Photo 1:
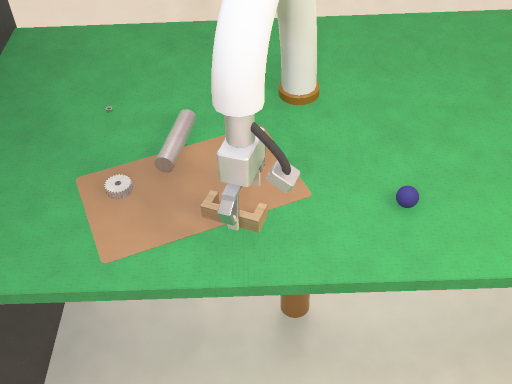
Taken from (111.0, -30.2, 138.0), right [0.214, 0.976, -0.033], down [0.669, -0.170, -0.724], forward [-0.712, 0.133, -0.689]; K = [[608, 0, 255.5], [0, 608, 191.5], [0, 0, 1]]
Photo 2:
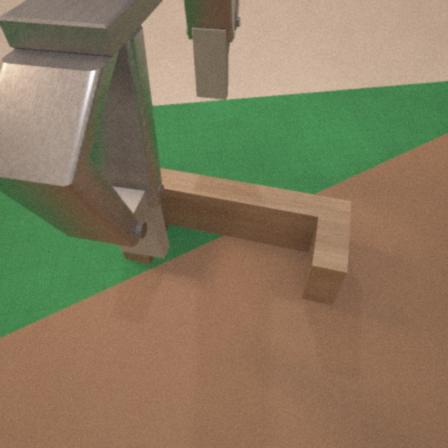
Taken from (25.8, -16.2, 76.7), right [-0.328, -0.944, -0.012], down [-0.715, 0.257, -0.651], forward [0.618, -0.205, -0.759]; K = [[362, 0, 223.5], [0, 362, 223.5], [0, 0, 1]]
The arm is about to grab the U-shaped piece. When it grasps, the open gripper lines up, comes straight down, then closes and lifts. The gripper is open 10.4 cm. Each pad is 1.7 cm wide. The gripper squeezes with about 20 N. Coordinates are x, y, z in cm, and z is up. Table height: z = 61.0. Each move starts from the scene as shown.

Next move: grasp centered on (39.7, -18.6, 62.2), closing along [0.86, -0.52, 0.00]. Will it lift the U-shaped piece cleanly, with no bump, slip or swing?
Yes.

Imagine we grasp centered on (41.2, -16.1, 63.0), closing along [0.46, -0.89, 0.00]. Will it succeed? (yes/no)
no

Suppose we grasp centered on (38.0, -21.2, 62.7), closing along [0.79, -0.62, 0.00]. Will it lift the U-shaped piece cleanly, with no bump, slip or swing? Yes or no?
Yes

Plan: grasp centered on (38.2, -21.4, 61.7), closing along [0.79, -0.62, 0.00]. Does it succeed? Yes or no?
Yes

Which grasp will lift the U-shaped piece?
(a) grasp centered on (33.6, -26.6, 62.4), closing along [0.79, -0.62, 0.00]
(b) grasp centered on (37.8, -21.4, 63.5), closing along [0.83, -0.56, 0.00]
(b)
